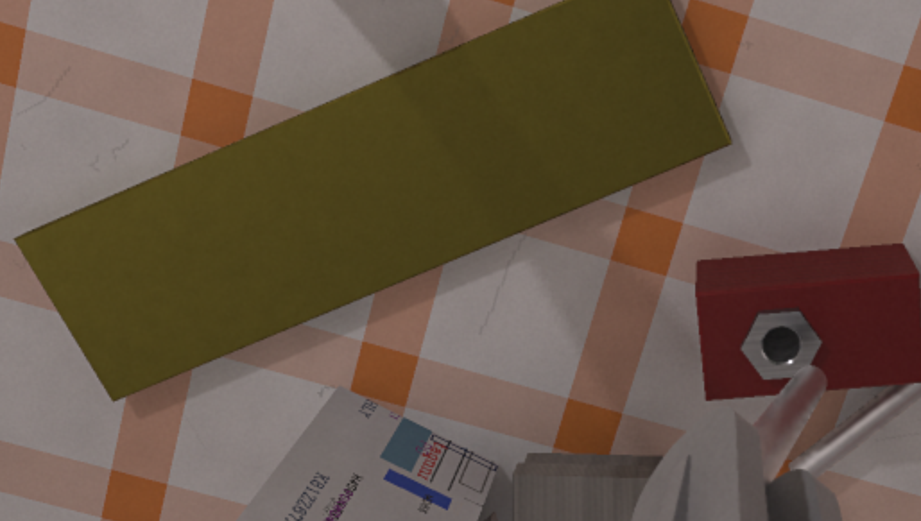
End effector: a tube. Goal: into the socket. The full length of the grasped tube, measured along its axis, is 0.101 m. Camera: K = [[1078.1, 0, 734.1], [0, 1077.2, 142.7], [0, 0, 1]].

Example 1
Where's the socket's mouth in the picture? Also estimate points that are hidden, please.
(781, 345)
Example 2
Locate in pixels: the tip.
(810, 382)
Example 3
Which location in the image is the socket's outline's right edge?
(800, 342)
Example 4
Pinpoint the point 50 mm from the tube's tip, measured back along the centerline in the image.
(780, 424)
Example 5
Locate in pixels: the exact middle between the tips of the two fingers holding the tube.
(734, 472)
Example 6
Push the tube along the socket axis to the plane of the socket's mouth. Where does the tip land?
(805, 357)
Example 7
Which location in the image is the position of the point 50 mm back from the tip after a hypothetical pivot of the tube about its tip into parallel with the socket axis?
(835, 509)
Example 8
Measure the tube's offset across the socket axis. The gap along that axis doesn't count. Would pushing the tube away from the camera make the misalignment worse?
Yes
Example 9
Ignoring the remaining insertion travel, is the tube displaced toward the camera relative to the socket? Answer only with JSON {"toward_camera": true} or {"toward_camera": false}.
{"toward_camera": false}
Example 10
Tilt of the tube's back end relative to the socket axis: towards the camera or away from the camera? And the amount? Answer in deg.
Towards, 19°
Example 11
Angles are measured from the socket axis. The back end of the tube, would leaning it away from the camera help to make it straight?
Yes
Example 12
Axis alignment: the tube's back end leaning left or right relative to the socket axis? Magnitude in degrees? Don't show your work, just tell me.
Left, 8°
